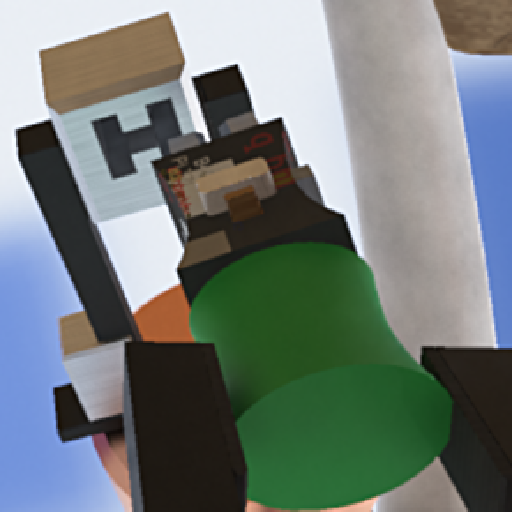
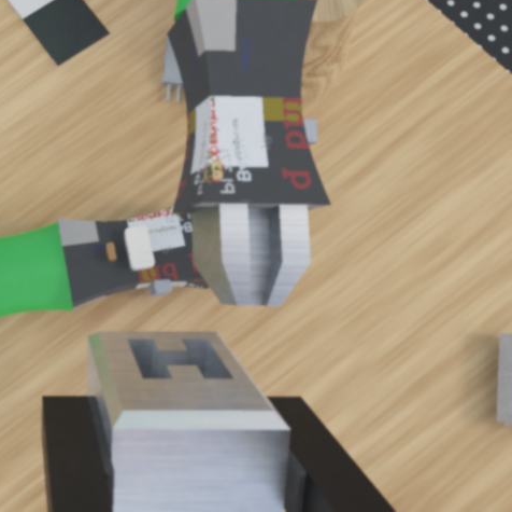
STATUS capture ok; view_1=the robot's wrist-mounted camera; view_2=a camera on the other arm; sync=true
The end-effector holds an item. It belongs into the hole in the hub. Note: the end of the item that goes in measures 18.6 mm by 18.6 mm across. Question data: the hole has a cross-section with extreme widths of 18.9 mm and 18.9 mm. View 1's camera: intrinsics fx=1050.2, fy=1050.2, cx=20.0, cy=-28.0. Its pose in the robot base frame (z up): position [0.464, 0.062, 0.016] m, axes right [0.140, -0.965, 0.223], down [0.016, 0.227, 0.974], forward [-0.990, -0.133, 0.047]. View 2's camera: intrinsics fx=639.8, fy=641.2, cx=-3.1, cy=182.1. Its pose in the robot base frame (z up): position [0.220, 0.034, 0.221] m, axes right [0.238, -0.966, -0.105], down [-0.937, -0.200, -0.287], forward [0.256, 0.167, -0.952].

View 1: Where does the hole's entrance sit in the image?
(141, 139)
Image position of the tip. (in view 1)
(217, 149)
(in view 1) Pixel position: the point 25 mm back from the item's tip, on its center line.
(236, 195)
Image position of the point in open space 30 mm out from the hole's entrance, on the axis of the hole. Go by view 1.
(164, 234)
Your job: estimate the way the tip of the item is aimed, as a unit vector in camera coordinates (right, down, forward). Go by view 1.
[0.04, -0.19, 0.98]
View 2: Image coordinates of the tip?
(250, 305)
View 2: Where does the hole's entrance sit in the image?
(177, 357)
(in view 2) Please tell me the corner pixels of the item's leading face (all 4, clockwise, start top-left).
(221, 304), (261, 304), (280, 306), (237, 305)
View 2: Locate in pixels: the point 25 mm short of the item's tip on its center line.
(244, 192)
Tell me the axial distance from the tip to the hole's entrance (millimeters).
11.7
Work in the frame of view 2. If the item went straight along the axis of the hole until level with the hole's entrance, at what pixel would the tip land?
(246, 354)
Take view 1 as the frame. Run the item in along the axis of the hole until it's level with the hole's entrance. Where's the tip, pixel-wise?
(206, 115)
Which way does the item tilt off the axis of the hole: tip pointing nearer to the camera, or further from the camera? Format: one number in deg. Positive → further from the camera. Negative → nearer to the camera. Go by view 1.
20
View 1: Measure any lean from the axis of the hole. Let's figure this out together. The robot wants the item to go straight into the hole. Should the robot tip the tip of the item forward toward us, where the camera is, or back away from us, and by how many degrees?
Forward toward us, 20 degrees.
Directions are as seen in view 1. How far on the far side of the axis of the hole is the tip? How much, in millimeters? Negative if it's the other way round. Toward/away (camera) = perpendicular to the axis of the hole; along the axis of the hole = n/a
-1.8
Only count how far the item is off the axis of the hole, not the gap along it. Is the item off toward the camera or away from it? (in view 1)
toward
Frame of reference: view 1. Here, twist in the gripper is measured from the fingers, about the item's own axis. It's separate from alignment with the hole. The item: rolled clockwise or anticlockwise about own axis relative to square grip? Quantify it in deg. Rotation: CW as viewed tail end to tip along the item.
21° anticlockwise
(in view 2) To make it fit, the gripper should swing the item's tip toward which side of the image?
Left
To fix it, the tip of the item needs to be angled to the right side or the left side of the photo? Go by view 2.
It needs to be angled to the left side.
